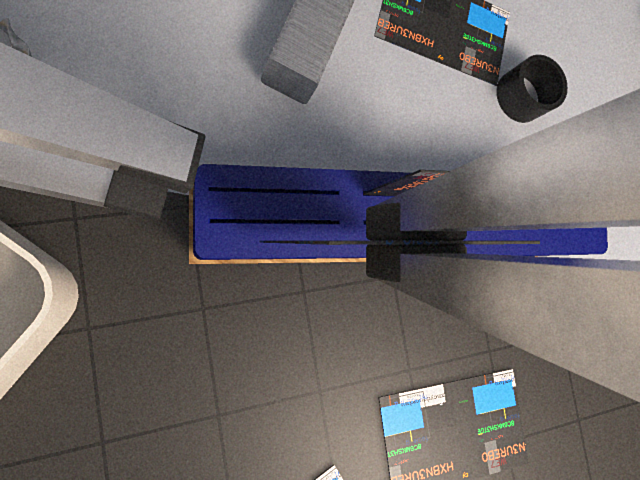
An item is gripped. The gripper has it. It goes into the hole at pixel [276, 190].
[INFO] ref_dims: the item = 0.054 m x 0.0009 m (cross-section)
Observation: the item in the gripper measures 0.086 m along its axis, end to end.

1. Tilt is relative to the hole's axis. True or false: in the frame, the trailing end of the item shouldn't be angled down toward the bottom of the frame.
True

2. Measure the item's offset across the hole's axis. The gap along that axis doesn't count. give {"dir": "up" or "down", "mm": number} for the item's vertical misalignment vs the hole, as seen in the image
{"dir": "down", "mm": 21}

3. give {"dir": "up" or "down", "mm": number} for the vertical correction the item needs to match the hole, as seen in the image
{"dir": "up", "mm": 21}

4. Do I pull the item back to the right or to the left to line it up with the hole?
left

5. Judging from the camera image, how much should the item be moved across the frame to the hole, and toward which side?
18 mm toward the left
